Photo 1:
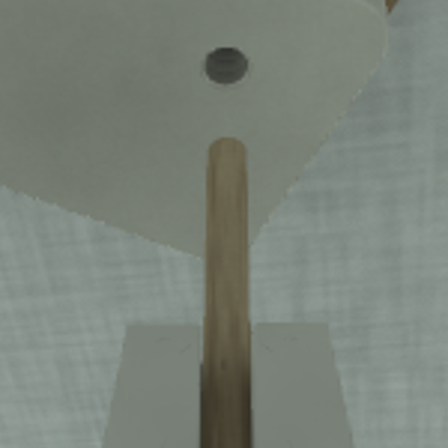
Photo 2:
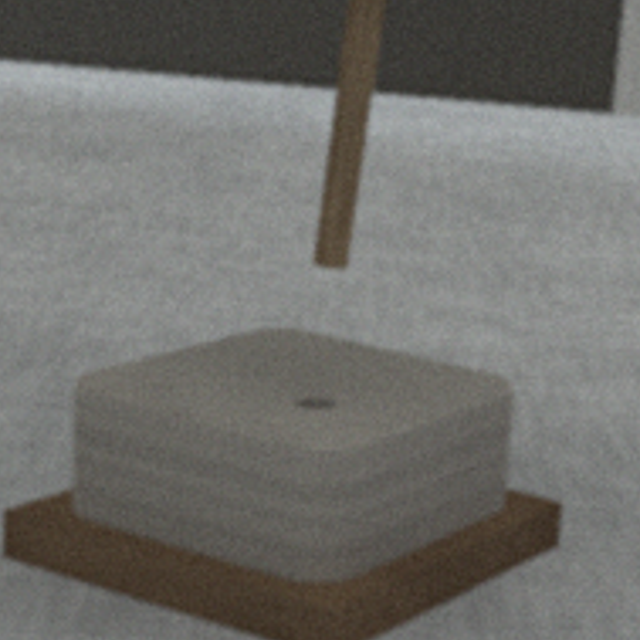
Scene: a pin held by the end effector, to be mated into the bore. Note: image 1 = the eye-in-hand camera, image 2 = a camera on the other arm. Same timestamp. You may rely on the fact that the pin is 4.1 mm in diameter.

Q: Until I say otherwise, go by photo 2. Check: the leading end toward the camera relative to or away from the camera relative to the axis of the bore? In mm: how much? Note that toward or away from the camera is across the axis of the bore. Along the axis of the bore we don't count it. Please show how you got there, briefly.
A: Photo 2: leading end at [330, 265], bore at [313, 402]
Photo 1: leading end at [226, 154], bore at [226, 68]
Let g be the gap along the axis, d the offset away from photo 2's camera, and s the offset to the right in photo 2
s ≈ 1.2 mm
In photo 2 it looks 16.3 mm out along the axis: 0.96 g + 0.26 d = 16.3
In photo 1 it looks 0.1 mm across the axis (right is positive): -0.99 d - 0.12 s = 0.1
Solving: g = 17.0 mm, d = -0.2 mm
=> toward, 0.2 mm

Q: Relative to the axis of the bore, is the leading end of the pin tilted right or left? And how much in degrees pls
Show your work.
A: Leading end at [330, 265]
20 mm back along its center line: [354, 95]
If it were straight, that would be at [338, 92]
The difference has a component of 15.4 px right
At about 8.7 px/mm, that's 15.4 / 8.7 = 1.8 mm
Its rear end leans asin(1.8 / 20) = 5° that way, so its leading end points left
=> left, 5°
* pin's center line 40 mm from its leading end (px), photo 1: [226, 425]
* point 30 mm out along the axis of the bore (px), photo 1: [226, 247]
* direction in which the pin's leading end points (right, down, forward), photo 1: [0.08, -0.72, 0.69]
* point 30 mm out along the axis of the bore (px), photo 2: [325, 153]
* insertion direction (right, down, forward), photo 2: [-0.09, 0.92, 0.38]
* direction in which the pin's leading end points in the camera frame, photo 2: [-0.18, 0.91, 0.38]
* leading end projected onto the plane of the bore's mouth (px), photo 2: [323, 403]
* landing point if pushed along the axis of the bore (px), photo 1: [226, 59]

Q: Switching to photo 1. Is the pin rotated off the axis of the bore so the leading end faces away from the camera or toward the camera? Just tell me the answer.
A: away

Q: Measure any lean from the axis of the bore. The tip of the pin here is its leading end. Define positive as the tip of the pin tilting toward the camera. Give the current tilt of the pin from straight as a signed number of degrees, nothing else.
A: -5

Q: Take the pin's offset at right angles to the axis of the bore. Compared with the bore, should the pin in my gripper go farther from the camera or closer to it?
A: It should go farther from the camera.

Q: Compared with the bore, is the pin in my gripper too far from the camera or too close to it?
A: It's too close to the camera.
